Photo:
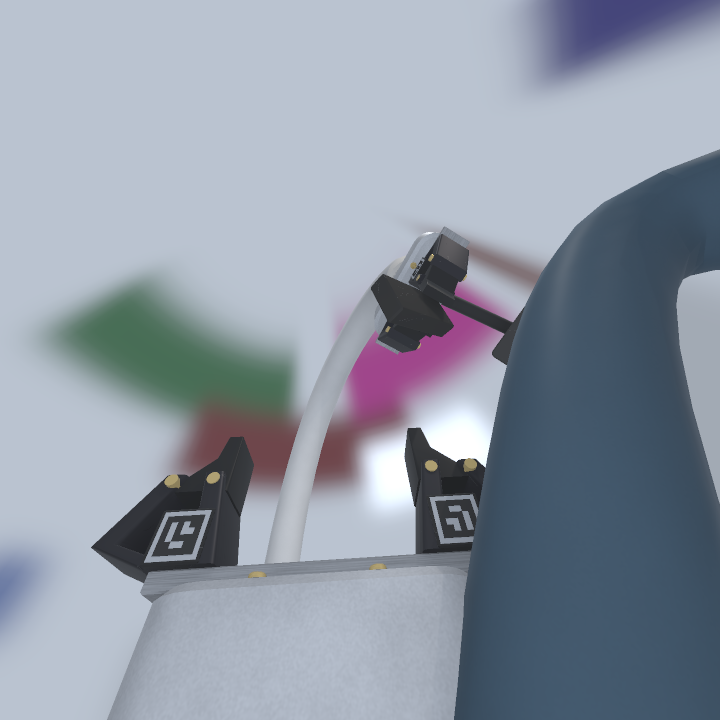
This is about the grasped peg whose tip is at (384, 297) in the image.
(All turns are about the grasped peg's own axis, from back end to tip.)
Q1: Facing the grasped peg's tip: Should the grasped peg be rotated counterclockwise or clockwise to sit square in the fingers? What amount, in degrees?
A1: Counterclockwise, 18°
